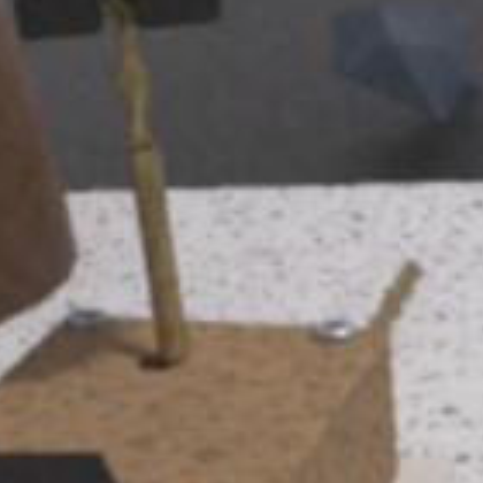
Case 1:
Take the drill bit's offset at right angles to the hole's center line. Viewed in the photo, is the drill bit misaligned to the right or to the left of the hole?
Right
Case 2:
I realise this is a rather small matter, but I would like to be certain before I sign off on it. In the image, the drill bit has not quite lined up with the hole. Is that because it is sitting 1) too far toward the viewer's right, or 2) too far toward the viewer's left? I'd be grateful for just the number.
1
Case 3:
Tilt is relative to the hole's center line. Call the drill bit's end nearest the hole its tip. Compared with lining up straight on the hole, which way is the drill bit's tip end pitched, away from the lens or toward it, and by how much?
Toward the lens, 7°
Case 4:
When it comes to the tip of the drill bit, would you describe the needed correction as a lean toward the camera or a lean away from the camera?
Away
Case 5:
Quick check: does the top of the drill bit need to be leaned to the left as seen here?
No.
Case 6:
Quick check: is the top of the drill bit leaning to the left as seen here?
Yes.
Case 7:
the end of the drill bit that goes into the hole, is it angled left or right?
right
